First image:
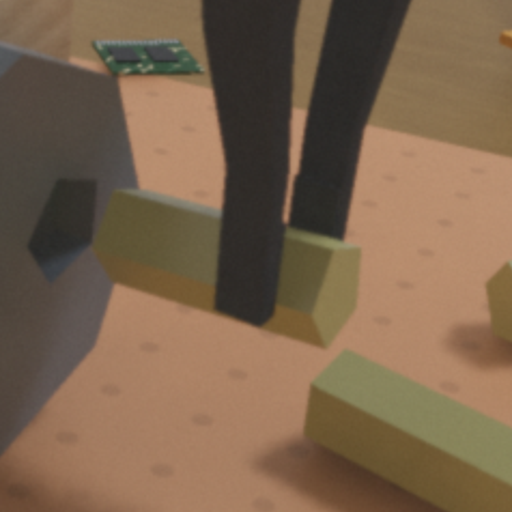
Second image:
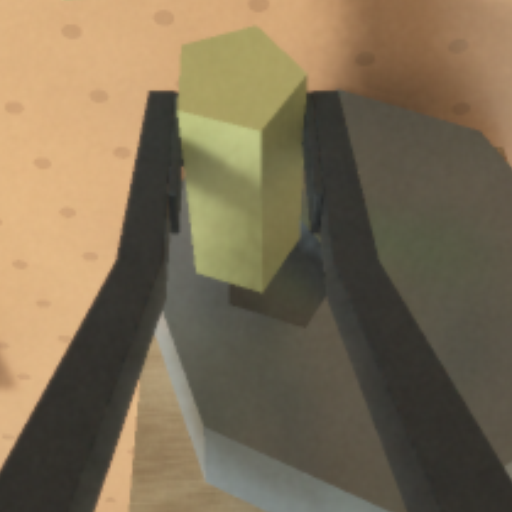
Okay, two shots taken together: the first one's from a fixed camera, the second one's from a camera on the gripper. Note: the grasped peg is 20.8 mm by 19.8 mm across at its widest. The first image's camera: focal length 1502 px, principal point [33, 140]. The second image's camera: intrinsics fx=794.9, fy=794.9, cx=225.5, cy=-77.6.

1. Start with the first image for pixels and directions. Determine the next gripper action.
Swing the grasped peg's tail end 5 degrees down in the image, pivoting on its leading end. Shift the grasped peg 3 mm down in the image and 7 mm towards the camera. Then guide it straight in.
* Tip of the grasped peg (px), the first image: [121, 231]
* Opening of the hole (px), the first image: [65, 226]
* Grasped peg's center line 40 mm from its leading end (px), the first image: [296, 281]
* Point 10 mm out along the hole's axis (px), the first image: [104, 242]
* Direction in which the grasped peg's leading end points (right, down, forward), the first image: [-0.80, -0.21, 0.56]
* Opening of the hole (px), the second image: [280, 268]
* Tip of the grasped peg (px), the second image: [242, 239]
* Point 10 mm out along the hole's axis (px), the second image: [282, 238]
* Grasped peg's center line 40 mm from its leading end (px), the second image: [237, 111]
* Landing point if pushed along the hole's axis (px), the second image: [242, 265]
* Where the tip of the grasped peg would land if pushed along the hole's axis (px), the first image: [87, 217]

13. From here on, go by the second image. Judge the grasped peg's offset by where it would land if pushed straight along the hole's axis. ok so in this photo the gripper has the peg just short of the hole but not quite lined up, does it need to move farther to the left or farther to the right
farther to the right

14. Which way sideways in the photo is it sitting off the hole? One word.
left
